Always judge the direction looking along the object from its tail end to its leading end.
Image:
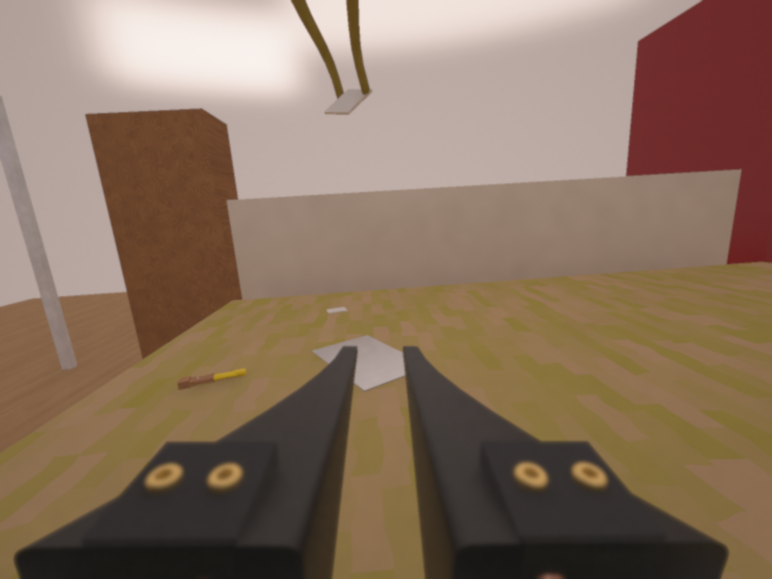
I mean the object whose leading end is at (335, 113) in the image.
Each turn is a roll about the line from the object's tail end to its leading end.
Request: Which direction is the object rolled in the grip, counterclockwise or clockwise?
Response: Counterclockwise
